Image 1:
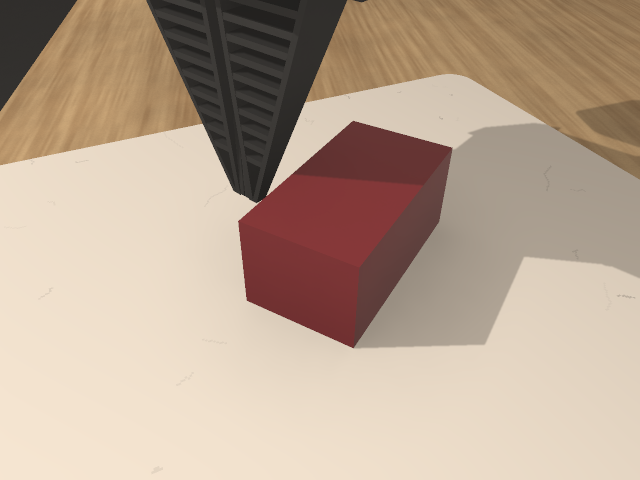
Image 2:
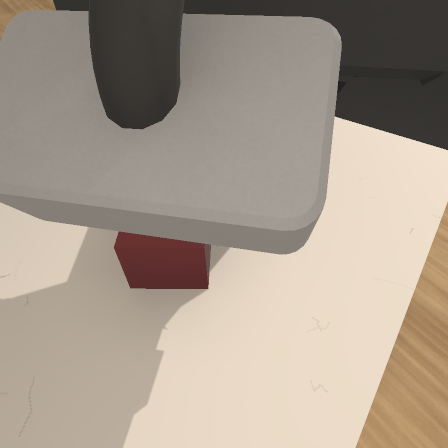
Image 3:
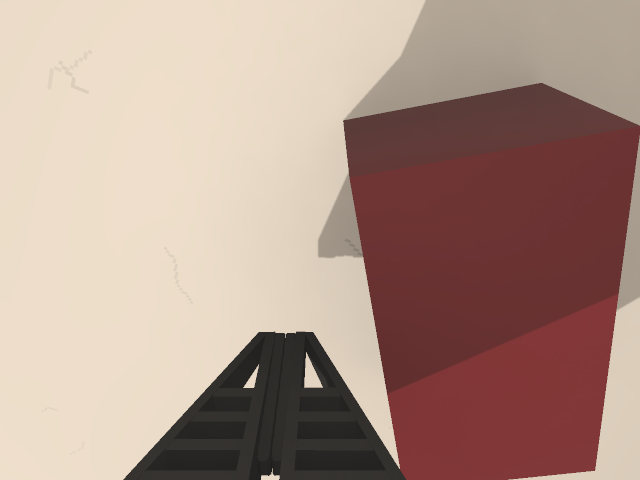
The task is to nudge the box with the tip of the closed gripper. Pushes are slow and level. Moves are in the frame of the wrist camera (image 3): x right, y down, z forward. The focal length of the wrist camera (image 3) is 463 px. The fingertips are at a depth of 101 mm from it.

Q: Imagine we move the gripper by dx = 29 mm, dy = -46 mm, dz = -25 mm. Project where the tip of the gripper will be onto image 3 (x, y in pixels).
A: (453, 90)

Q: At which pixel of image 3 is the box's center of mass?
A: (469, 296)

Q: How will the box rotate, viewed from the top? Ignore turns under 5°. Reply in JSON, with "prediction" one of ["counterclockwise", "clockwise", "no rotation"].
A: {"prediction": "clockwise"}
